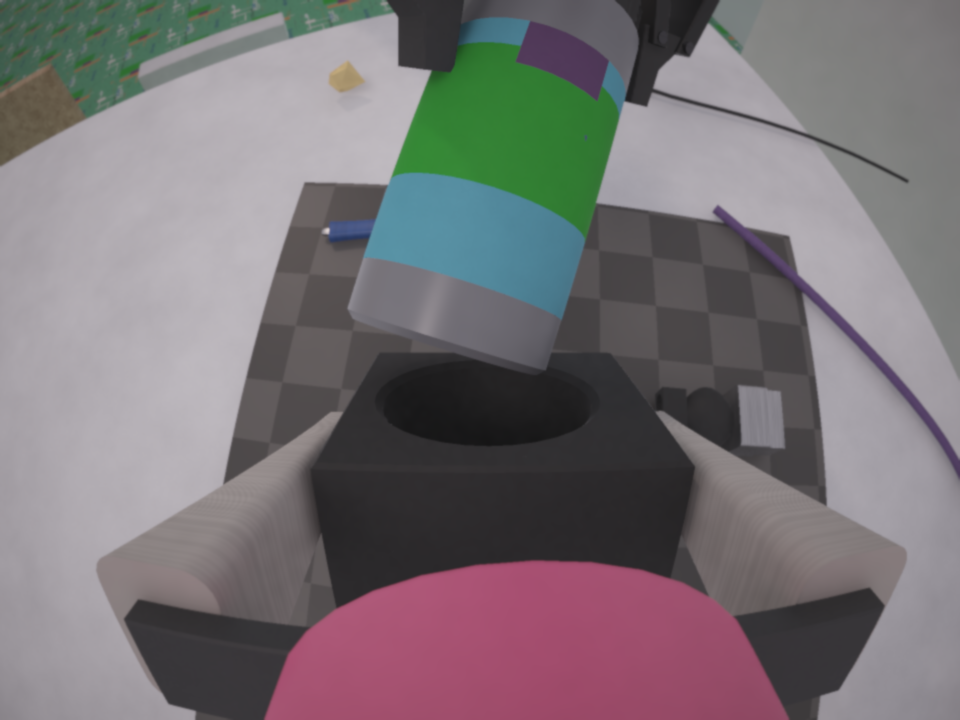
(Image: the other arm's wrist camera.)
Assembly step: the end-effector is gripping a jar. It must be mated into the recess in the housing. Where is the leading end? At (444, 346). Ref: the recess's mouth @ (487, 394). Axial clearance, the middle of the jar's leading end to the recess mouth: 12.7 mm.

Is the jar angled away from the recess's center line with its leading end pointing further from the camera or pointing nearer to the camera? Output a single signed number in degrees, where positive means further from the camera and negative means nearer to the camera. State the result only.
-15
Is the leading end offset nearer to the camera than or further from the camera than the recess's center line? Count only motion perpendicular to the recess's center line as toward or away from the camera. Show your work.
Leading end at (444, 346), recess at (487, 394)
Gap along the axis ≈ 12.7 mm
Pushed straight in, it lands at (445, 389)
Its miss has a component of 5.7 px further from the camera
Scale that way ≈ 1.32 px/mm
Offset = 5.7 / 1.32 = 4.3 mm
=> Further
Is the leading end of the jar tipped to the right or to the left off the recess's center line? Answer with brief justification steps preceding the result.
Leading end at (444, 346)
50 mm back along its center line: (498, 176)
If it were straight, that would be at (442, 159)
The difference has a component of 56.9 px to the right
At about 3.72 px/mm, that's 56.9 / 3.72 = 15.3 mm
Its rear end leans asin(15.3 / 50) = 18° that way, so its leading end points to the left
=> Left
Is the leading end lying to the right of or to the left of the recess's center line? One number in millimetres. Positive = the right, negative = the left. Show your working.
Leading end at (444, 346), recess at (487, 394)
Gap along the axis ≈ 12.7 mm
Pushed straight in, it lands at (445, 389)
Its miss has a component of 42.0 px to the left
Scale that way ≈ 3.61 px/mm
Offset = 42.0 / 3.61 = 11.6 mm
=> -11.6
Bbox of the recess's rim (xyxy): [382, 362, 592, 441]
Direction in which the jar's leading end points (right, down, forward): [-0.30, 0.95, 0.04]
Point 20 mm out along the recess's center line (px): (487, 323)
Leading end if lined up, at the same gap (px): (487, 350)
